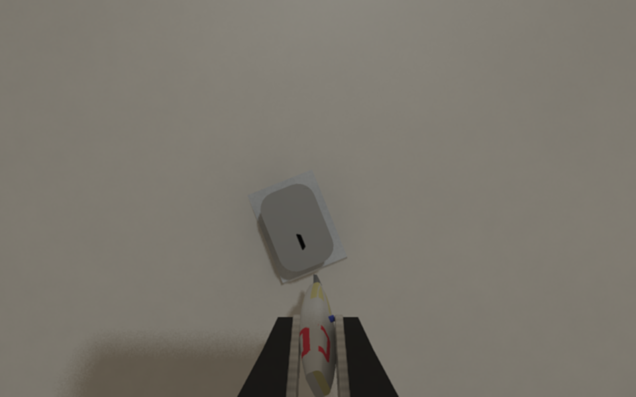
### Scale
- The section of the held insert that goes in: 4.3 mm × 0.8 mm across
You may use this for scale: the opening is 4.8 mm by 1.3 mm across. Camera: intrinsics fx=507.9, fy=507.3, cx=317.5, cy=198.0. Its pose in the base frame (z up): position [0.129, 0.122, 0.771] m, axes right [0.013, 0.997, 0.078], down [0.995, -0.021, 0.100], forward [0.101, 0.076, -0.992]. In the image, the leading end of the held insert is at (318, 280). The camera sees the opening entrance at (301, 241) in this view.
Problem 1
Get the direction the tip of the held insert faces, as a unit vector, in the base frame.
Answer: [-0.18, 0.08, -0.98]
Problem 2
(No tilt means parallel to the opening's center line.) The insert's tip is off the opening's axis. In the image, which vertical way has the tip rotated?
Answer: Up
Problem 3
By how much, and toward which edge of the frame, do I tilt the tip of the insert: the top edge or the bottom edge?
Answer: 17° toward the bottom edge
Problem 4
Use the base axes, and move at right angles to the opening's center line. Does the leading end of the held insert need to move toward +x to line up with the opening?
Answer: No
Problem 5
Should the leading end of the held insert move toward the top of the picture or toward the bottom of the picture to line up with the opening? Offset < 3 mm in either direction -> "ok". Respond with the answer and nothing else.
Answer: Up
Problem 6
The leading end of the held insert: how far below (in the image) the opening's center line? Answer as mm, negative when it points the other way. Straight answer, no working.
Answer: 10
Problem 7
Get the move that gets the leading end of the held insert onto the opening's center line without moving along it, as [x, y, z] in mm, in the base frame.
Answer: [-9.8, -4.2, -1.3]
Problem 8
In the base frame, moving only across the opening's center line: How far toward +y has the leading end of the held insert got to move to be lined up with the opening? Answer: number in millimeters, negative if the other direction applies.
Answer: -4
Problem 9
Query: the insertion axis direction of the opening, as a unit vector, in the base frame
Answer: [0.11, 0.04, -0.99]
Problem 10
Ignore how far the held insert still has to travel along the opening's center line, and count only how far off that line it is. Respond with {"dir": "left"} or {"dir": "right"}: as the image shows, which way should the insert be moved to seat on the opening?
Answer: {"dir": "left"}
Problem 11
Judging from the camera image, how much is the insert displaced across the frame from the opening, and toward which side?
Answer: 4 mm toward the right
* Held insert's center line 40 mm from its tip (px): (318, 373)
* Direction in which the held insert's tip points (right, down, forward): [0.00, -0.28, 0.96]
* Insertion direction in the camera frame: [-0.03, 0.01, 1.00]
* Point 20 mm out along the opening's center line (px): (301, 247)
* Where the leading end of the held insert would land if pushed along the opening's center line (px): (317, 277)
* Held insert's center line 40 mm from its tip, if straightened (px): (325, 312)
